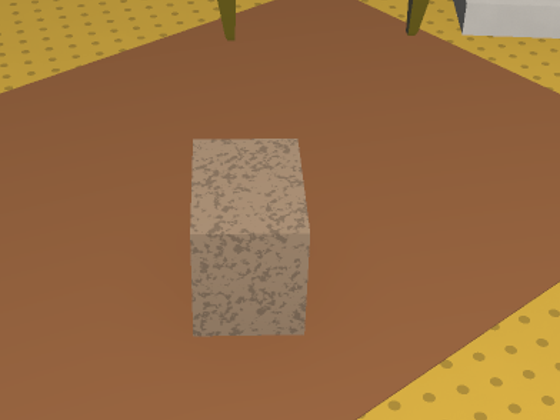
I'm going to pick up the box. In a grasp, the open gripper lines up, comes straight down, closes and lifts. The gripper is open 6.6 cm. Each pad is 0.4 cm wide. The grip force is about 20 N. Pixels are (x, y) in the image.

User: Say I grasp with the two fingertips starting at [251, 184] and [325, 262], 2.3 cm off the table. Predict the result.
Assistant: It slips out as the fingers close.
